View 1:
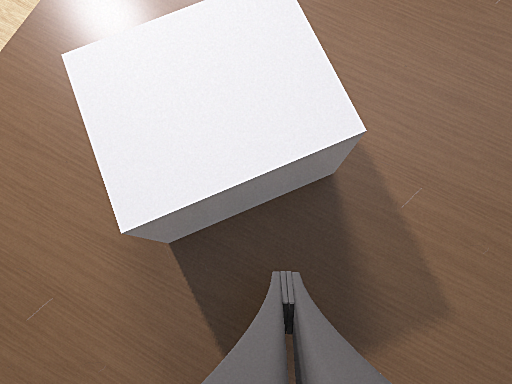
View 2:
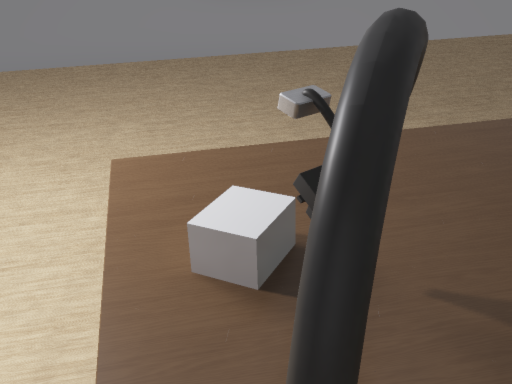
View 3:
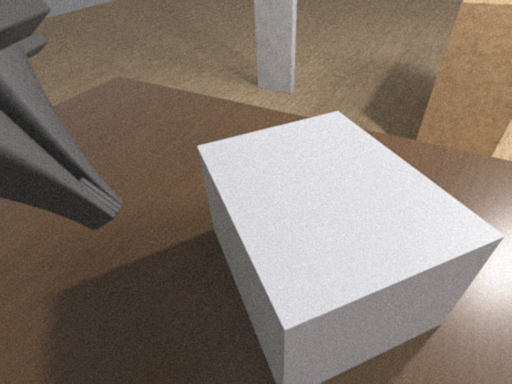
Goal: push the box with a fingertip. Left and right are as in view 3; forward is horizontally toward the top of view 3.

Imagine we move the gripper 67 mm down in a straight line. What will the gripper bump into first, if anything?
Nothing
